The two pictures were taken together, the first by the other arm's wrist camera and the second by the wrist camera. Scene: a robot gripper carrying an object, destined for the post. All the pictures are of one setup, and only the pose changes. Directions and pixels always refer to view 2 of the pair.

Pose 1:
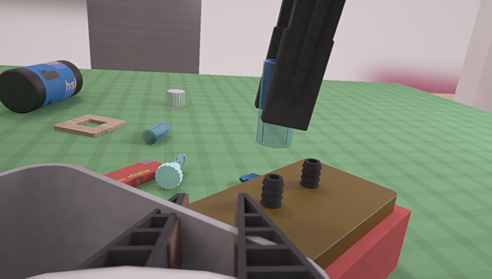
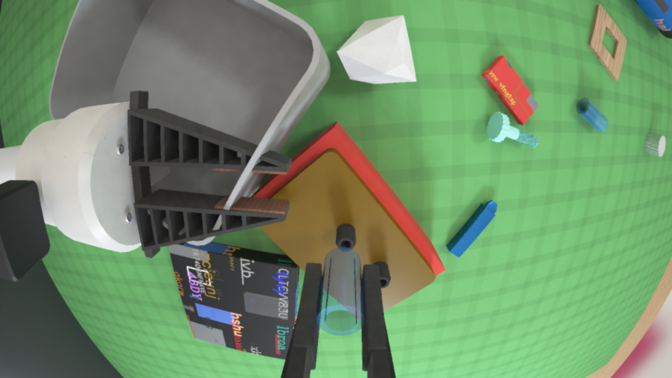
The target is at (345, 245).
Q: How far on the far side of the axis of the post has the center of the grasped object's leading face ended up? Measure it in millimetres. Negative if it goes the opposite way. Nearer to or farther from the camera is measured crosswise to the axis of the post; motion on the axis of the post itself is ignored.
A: -2.1

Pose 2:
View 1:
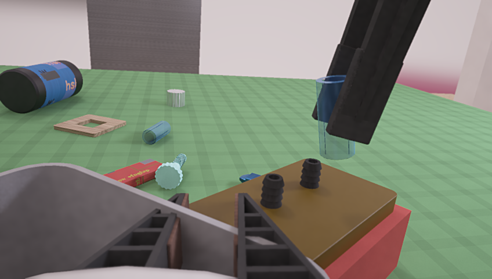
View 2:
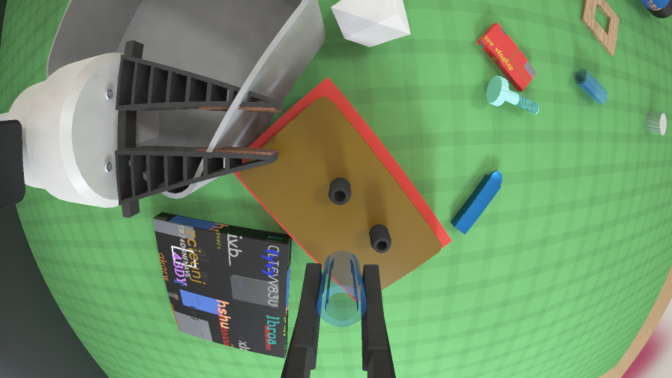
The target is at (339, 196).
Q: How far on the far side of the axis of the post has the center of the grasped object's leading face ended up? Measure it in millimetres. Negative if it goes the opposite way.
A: 27.3

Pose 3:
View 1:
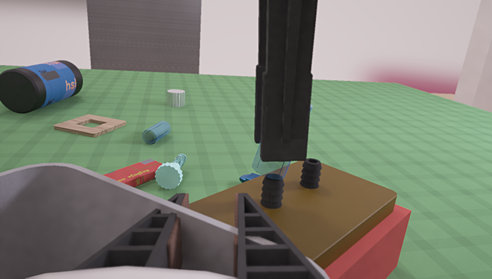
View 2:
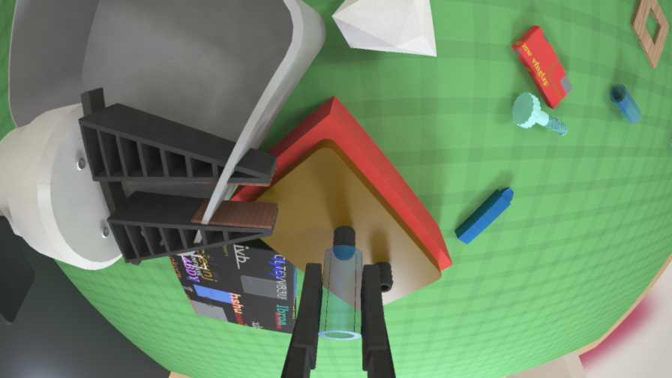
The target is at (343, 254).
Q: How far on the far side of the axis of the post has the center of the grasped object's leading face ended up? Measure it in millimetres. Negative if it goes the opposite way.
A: -3.0

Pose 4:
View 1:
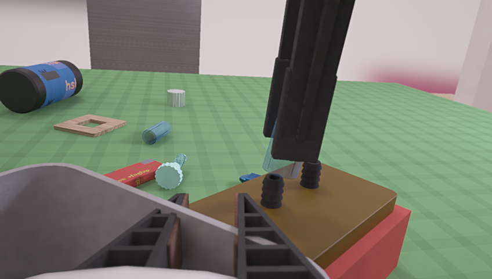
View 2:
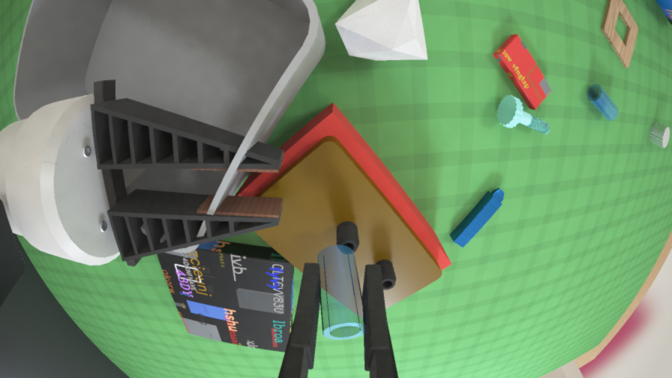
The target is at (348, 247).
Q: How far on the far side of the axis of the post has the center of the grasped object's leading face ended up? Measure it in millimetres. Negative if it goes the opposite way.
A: 0.5
